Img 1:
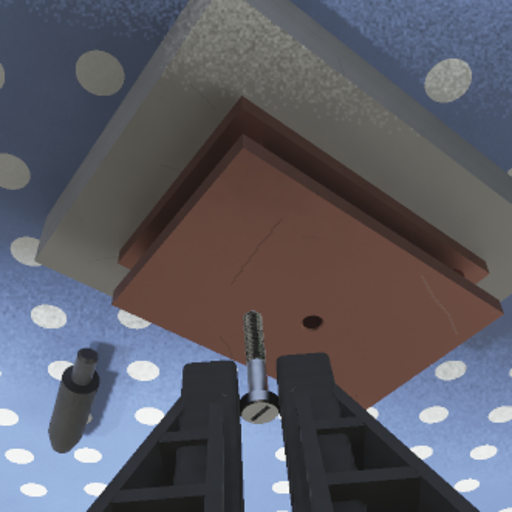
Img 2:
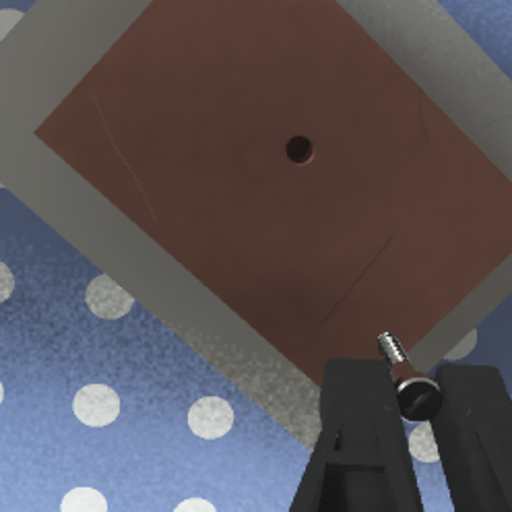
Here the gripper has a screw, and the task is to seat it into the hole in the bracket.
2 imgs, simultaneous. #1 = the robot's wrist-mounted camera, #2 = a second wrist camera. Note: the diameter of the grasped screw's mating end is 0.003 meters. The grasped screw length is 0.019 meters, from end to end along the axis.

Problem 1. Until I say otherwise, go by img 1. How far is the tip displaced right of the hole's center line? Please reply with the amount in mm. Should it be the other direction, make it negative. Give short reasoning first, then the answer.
Tip at (252, 316), hole at (312, 323)
Gap along the axis ≈ 18.4 mm
Pushed straight in, it lands at (250, 240)
Its miss has a component of 55.8 px left
Scale that way ≈ 5.38 px/mm
Offset = 55.8 / 5.38 = 10.4 mm
=> -10.4
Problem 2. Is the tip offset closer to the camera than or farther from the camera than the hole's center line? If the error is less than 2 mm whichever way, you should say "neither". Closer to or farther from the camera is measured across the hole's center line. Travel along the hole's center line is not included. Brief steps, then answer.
Img 1: tip at (252, 316), hole at (312, 323)
Img 2: tip at (386, 342), hole at (299, 150)
Let g be the gap along the axis, d the offset away from img 1's camera, and s the offset to the right in img 1
s ≈ -10.4 mm
In img 1 it looks -2.0 mm out along the axis: 0.73 g + 0.68 d + 0.03 s = -2.0
In img 2 it looks 26.9 mm out along the axis: 0.21 g - 0.71 d - 0.67 s = 26.9
Solving: g = 18.7 mm, d = -22.5 mm
=> Closer
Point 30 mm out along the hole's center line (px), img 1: (326, 452)
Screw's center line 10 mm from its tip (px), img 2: (402, 371)
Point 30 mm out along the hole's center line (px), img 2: (336, 193)
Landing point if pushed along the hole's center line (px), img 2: (359, 298)
